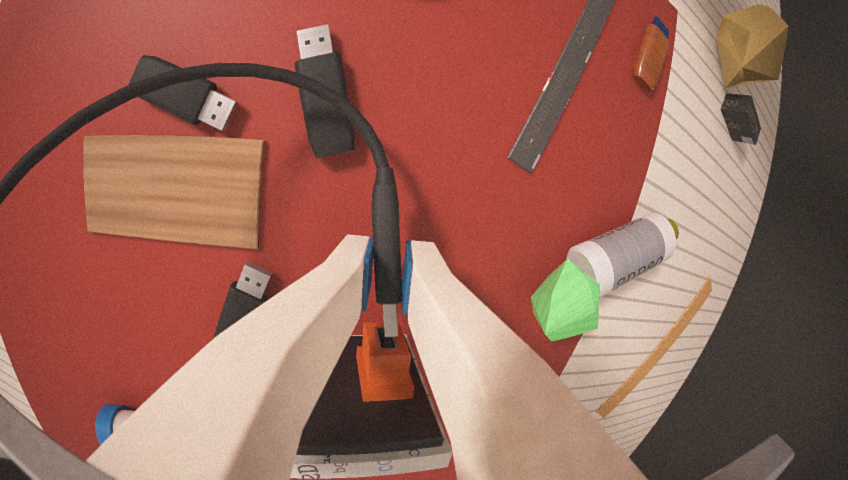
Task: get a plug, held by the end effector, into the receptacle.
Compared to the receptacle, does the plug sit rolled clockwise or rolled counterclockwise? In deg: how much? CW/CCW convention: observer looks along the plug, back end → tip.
Clockwise, 11 degrees
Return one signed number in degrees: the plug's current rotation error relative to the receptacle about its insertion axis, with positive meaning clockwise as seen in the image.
11
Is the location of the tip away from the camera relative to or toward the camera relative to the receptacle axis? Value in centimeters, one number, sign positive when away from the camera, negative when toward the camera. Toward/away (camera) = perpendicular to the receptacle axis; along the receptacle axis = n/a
0.04
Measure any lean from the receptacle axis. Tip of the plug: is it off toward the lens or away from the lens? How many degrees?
Toward the lens, 13°
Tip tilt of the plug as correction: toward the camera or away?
As correction, the tip should be tilted 13° away from the camera.
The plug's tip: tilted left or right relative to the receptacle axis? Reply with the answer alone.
Right
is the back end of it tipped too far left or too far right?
left
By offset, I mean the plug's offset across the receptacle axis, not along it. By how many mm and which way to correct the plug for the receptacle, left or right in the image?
1.8 mm left
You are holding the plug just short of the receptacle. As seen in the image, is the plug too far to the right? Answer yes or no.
Yes
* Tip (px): (391, 330)
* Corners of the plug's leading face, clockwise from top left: (385, 325), (398, 324), (398, 336), (384, 337)
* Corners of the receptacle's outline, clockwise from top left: (376, 328), (389, 328), (395, 347), (381, 348)
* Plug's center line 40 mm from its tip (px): (386, 214)
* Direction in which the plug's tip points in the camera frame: [0.03, 1.00, 0.09]
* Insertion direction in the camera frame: [-0.12, 0.95, 0.30]
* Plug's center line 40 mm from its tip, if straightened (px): (403, 219)
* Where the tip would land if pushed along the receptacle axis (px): (390, 337)
